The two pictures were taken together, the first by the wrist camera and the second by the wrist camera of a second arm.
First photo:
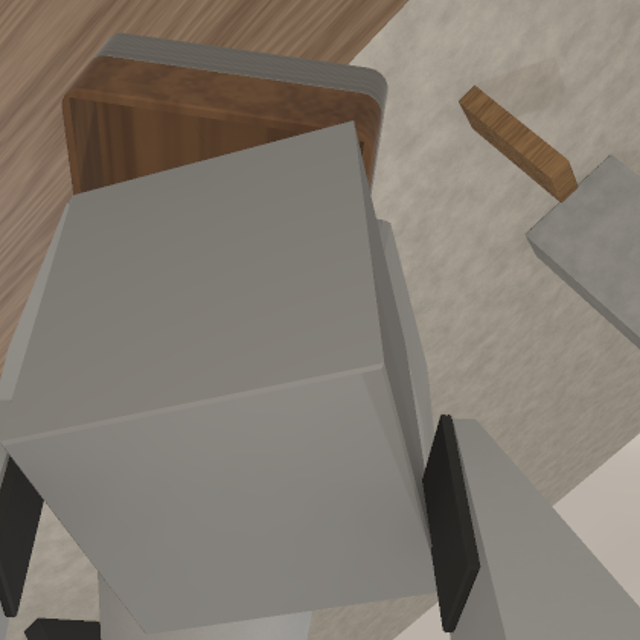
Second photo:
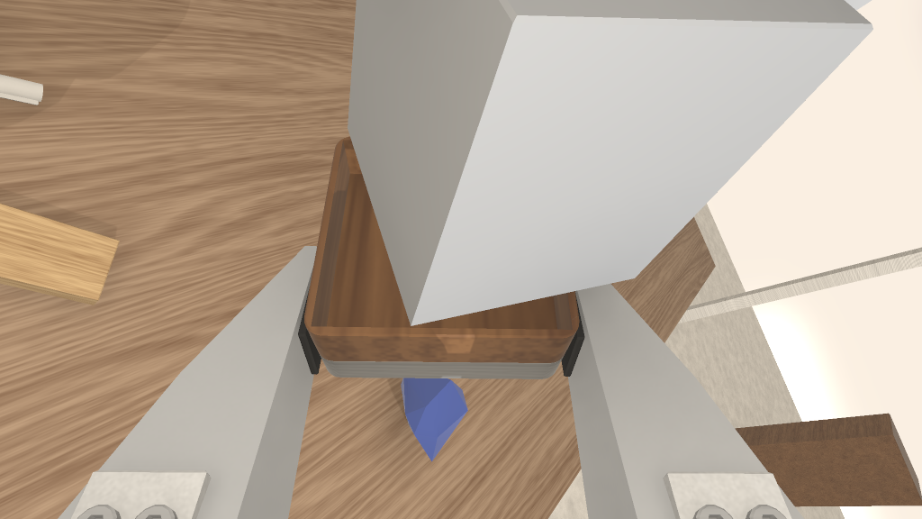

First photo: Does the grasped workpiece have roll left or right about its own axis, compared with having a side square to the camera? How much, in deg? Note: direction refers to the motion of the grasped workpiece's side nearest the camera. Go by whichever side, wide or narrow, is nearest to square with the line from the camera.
Left, 19°
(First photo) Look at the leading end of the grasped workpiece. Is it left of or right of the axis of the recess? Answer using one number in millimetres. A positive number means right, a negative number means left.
+9
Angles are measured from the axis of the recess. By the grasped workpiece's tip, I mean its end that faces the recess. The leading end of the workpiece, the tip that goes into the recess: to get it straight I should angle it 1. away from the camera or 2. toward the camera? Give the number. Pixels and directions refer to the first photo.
2
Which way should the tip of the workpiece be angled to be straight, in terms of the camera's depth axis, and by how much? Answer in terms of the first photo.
Toward the camera, 4°
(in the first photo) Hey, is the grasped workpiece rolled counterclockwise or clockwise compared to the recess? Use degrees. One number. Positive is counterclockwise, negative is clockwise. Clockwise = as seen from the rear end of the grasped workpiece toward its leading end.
+19
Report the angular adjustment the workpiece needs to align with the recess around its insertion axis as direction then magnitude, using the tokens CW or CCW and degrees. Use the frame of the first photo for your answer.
CW 19
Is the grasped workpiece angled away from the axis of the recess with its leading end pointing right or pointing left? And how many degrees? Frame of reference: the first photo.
Left, 10°
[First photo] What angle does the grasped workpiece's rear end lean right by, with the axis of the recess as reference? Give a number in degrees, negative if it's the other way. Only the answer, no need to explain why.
+10
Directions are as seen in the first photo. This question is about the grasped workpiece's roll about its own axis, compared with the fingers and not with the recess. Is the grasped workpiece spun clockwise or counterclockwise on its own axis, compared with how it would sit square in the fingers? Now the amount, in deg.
Counterclockwise, 19°
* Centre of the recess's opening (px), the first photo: [213, 244]
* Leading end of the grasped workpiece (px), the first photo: [251, 273]
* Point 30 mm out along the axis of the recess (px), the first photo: [171, 344]
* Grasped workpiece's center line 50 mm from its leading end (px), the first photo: [244, 476]
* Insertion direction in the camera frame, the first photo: [0.21, -0.72, 0.67]
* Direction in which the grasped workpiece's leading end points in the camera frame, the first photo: [0.01, -0.73, 0.69]
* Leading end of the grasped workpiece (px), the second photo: [487, 202]
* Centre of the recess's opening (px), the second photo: [444, 223]
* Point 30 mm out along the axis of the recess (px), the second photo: [446, 123]
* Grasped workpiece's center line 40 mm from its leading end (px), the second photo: [556, 39]
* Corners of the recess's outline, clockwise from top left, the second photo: [343, 139], [547, 144], [572, 329], [310, 326]
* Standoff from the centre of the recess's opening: 7 mm
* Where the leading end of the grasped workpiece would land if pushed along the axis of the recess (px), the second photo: [484, 223]
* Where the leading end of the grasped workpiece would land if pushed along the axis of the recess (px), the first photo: [259, 250]
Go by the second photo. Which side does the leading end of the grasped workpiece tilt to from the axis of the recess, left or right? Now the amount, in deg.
Left, 11°
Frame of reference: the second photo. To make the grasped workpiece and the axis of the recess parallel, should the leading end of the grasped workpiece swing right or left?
Right
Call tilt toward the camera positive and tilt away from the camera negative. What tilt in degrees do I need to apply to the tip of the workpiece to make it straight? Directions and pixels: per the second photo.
-2°
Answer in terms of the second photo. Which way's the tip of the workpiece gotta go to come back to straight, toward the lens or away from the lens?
Away
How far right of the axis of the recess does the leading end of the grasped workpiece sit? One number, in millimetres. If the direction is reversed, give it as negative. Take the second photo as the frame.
+9
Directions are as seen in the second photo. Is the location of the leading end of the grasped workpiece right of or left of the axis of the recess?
Right
